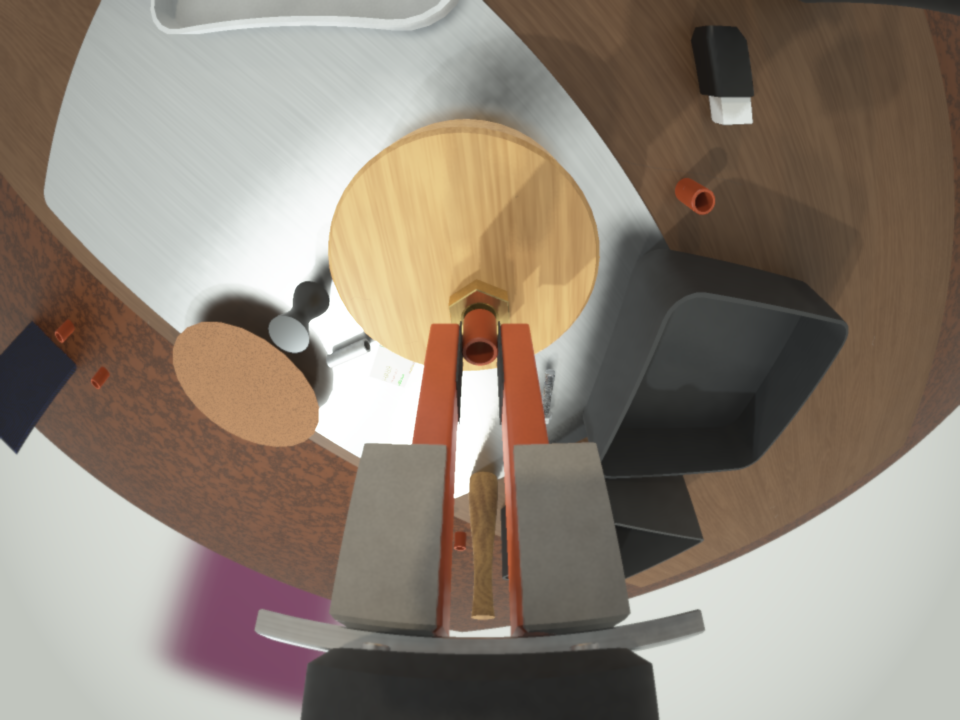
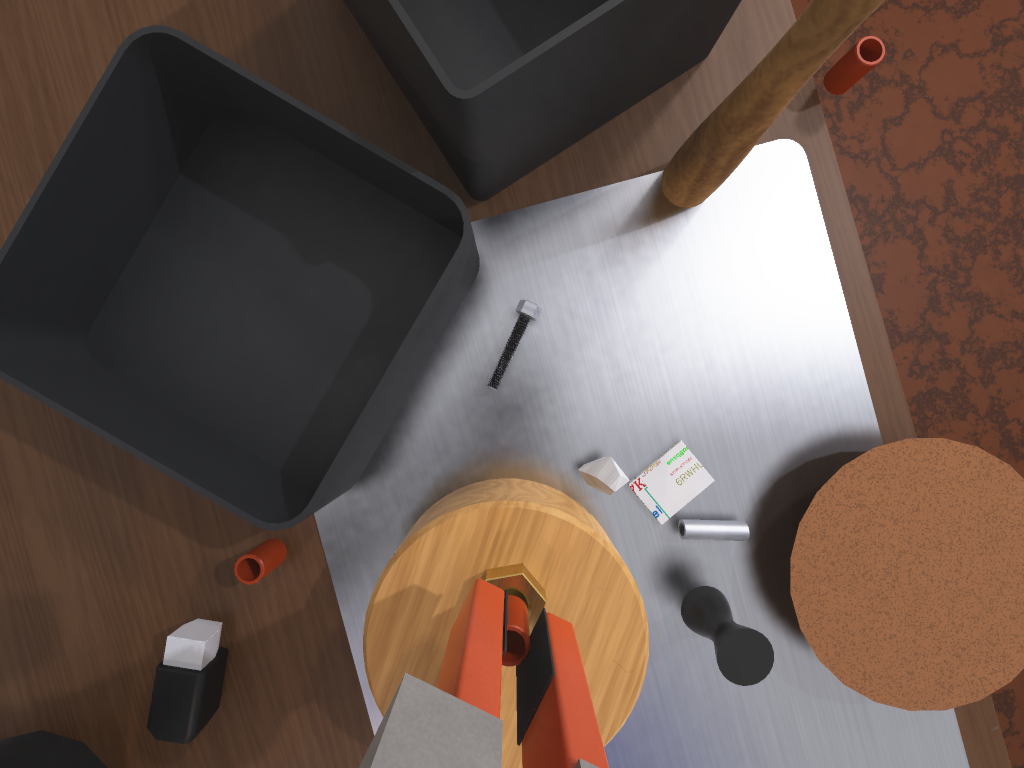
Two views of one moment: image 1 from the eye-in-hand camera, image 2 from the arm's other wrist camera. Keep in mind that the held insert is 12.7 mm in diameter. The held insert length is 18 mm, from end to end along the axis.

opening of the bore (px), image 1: [480, 318]
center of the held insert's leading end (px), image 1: [479, 323]
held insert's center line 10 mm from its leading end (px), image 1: [479, 338]
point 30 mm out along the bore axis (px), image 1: [479, 370]
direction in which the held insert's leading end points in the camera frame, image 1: [0.00, -0.65, 0.76]
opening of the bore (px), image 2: [509, 608]
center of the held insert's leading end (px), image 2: [509, 613]
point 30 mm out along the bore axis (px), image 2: [509, 666]
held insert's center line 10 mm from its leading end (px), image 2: [509, 630]
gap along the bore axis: 2.9 mm
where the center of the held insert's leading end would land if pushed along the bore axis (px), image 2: [509, 608]
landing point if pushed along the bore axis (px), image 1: [480, 318]
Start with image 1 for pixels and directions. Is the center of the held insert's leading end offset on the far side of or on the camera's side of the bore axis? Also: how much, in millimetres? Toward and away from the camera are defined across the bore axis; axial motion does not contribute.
0.1 mm to the camera's side
